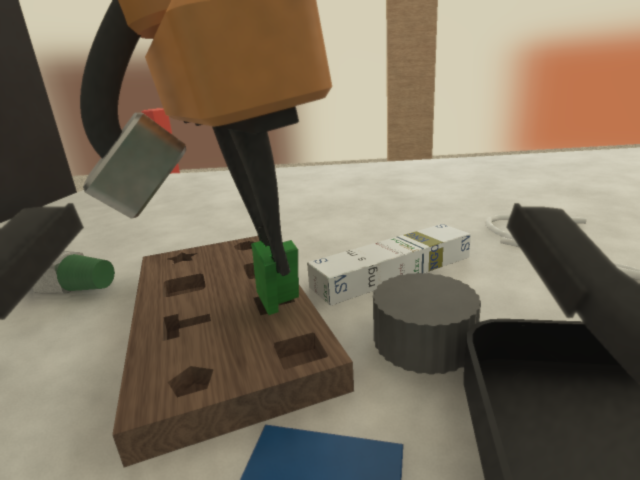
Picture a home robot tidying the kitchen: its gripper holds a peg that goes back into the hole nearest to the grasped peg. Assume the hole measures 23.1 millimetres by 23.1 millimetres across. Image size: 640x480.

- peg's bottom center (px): [279, 298]
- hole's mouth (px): [275, 301]
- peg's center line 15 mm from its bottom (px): [278, 279]
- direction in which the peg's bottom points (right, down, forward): [-0.03, 0.80, 0.60]
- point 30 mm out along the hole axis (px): [269, 257]
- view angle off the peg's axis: 45°
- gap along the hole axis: 5 mm
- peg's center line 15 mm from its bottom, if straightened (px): [276, 276]
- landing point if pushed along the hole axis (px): [280, 306]

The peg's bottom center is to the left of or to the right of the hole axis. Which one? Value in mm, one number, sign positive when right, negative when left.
3

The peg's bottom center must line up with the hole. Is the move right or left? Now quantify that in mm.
left, 3 mm

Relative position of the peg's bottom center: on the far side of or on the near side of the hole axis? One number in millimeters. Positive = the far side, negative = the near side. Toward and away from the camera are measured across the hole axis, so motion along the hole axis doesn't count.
-6

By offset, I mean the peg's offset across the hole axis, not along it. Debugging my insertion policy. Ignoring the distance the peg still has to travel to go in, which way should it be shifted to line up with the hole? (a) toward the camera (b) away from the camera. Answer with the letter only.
b

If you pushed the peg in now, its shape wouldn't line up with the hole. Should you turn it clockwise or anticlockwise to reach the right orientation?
Turn it clockwise.

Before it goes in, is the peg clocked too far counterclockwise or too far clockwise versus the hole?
counterclockwise

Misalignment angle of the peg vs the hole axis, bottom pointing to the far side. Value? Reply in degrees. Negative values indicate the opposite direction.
16

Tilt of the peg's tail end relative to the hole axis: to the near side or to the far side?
near side
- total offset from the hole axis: 7 mm
